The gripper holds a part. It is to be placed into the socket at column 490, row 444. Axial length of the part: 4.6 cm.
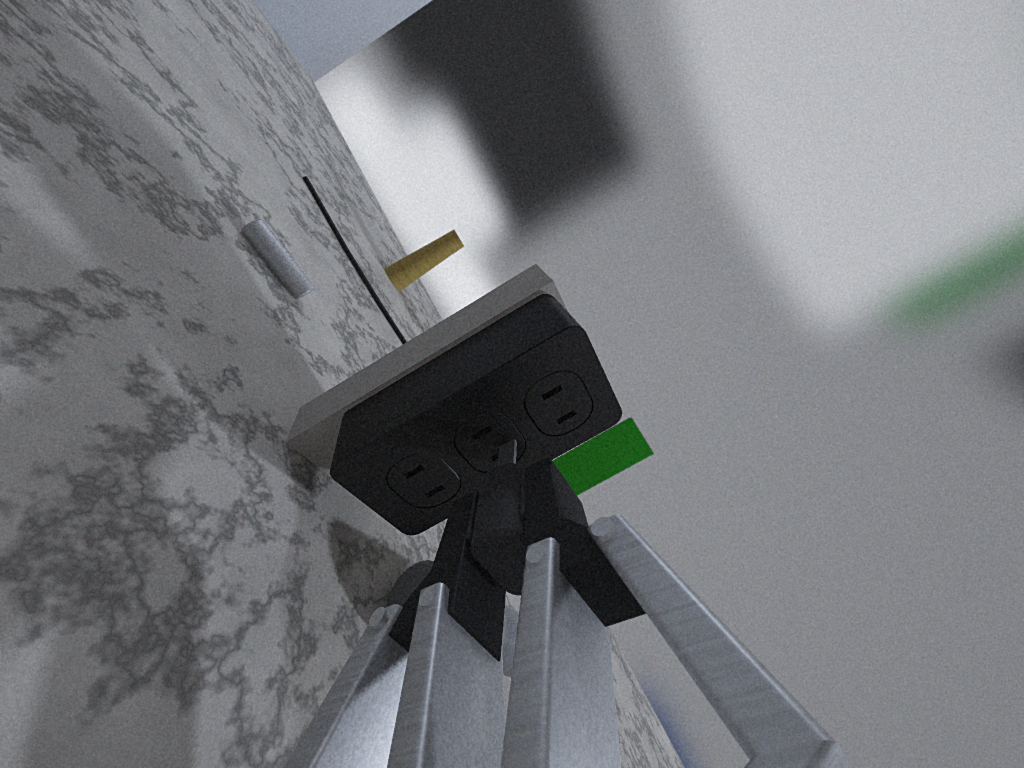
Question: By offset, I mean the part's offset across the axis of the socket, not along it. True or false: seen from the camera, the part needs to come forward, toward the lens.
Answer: True
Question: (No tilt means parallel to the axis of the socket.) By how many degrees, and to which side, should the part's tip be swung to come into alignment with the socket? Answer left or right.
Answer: 13 degrees, left
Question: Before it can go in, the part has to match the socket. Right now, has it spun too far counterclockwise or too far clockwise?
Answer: counterclockwise
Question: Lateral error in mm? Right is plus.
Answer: 8 mm
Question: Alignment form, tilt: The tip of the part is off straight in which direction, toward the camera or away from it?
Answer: The tip is off straight by 9° away from the camera.
